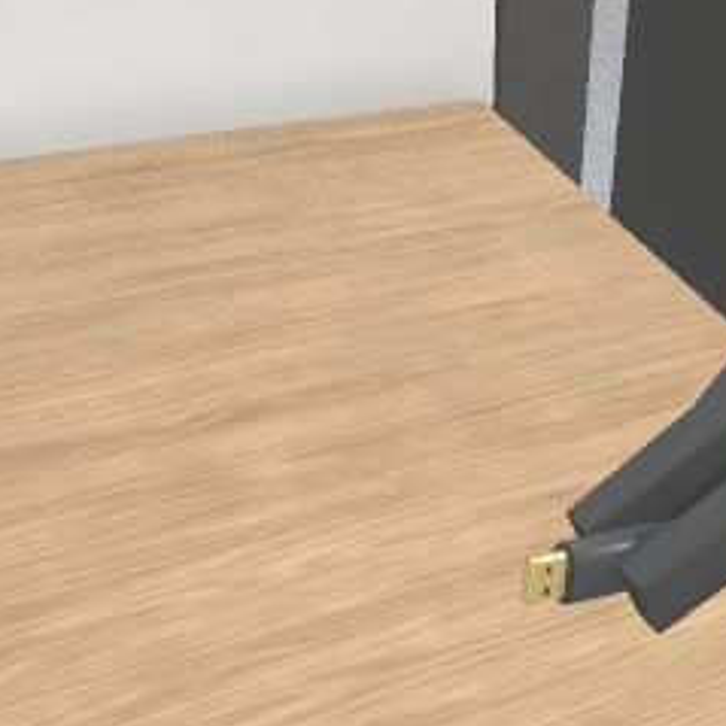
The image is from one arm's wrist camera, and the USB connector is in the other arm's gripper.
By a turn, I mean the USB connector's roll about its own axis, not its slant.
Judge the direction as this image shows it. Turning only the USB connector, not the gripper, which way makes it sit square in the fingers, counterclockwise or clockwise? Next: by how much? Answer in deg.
clockwise, 15°
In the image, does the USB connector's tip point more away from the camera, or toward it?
toward
